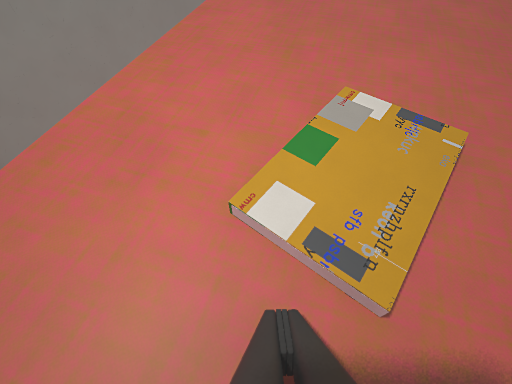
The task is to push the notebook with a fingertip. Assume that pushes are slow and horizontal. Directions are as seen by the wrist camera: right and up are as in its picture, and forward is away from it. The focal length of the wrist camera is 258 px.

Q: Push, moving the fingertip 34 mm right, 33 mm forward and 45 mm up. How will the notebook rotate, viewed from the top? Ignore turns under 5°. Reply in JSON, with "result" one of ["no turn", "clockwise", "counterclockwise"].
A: {"result": "no turn"}

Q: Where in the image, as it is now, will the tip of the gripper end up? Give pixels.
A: (337, 206)

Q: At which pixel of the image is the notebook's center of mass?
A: (357, 170)

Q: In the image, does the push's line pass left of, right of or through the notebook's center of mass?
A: Through it
